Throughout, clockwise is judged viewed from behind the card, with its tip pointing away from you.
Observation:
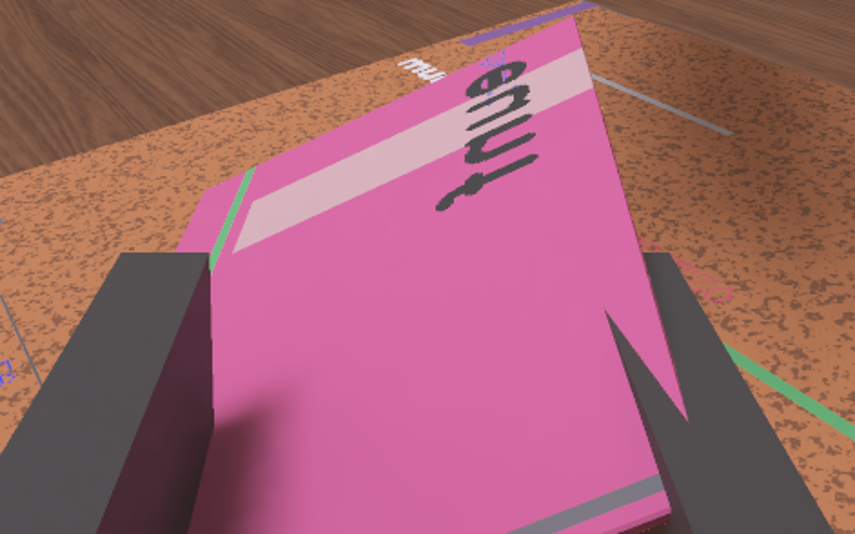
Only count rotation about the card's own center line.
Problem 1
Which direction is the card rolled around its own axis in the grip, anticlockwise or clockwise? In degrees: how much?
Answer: Anticlockwise, 28 degrees

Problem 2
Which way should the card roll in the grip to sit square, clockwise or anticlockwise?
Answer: Clockwise
